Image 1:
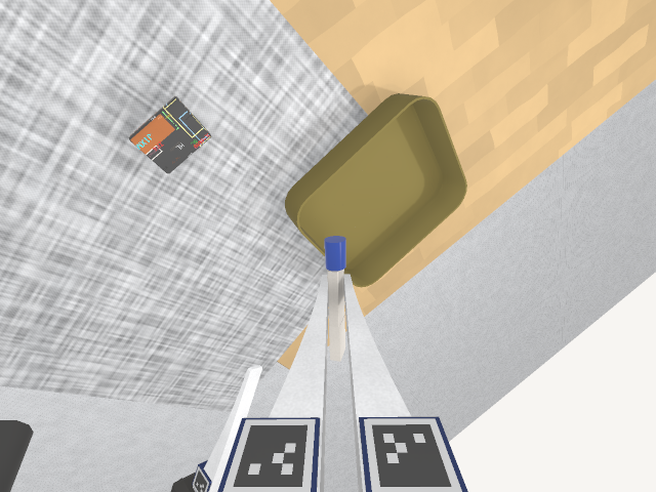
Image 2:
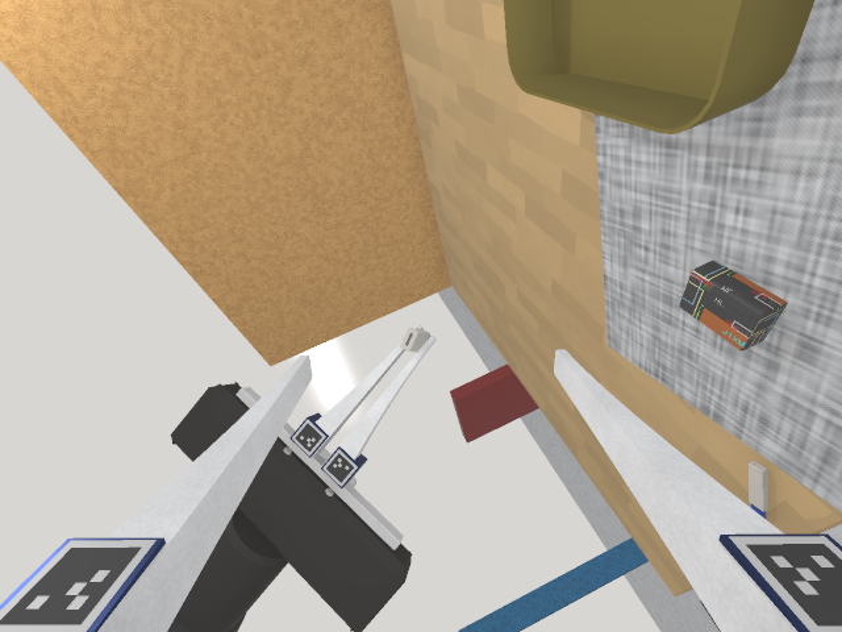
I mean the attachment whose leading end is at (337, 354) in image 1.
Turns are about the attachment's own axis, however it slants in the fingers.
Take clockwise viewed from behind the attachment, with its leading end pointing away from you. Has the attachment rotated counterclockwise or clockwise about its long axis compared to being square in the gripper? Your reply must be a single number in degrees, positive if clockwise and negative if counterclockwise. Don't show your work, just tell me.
15
